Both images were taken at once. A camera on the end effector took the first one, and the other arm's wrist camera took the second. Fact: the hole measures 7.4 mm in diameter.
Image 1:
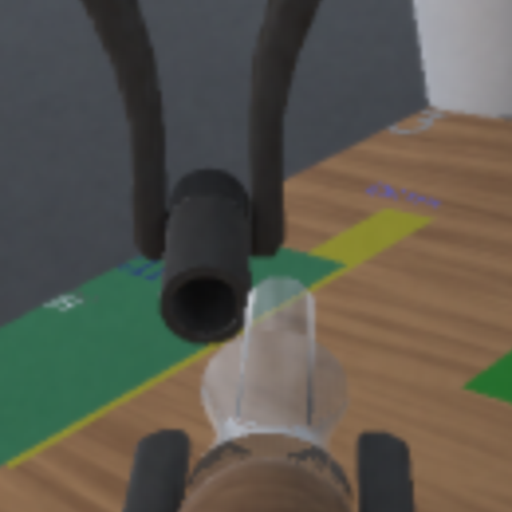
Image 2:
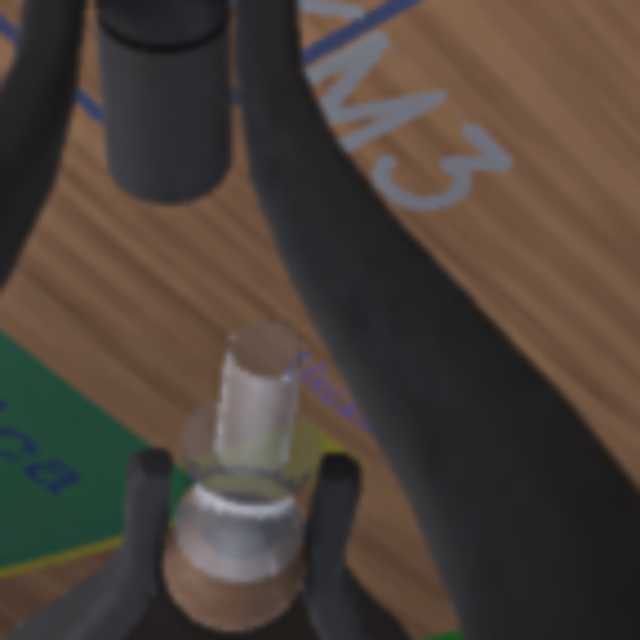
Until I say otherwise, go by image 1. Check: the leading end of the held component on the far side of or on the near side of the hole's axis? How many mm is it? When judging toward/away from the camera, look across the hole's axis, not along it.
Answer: Near side, 9.2 mm

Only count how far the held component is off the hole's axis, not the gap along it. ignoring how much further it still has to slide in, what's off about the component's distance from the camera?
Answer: it's too close

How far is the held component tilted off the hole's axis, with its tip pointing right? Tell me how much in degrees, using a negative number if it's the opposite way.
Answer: 3.4

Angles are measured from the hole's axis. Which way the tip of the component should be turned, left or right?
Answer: It should be turned to the left.

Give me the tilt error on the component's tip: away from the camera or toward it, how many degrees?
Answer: Away from the camera, 2.4°

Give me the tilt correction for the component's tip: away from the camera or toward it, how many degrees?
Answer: Toward the camera, 2.4°
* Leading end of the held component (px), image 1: [280, 304]
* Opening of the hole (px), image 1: [205, 306]
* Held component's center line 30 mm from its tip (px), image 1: [269, 486]
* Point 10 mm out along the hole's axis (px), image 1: [203, 355]
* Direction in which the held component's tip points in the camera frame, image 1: [0.01, -0.41, 0.91]
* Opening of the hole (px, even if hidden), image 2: [169, 156]
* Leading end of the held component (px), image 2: [266, 348]
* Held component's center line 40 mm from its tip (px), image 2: [234, 561]
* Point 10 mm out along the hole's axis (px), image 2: [171, 230]
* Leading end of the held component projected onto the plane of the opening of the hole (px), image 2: [270, 244]
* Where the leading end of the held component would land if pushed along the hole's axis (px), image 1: [276, 233]
